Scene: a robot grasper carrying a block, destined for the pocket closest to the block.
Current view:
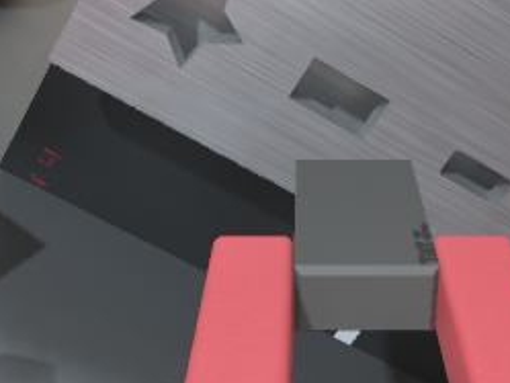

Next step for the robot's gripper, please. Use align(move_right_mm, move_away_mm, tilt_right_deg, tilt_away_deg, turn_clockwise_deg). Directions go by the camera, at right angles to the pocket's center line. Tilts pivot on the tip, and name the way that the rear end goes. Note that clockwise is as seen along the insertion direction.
align(-0.6, 0.9, 0, 0, 31)

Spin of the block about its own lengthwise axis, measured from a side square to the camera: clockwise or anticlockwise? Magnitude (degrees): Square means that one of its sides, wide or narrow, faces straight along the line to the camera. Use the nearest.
7° clockwise

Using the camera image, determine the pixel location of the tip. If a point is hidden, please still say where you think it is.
(352, 184)

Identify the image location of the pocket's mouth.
(339, 99)

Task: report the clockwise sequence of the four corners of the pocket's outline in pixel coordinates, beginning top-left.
(314, 56), (391, 101), (363, 140), (288, 97)

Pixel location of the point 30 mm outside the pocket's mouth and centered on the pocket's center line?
(346, 166)

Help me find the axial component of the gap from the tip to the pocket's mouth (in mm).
38.1

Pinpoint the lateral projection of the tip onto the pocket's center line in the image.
(349, 190)

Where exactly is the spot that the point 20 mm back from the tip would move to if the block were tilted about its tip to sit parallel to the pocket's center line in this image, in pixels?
(360, 256)

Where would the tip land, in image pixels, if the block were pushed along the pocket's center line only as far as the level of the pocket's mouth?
(342, 94)
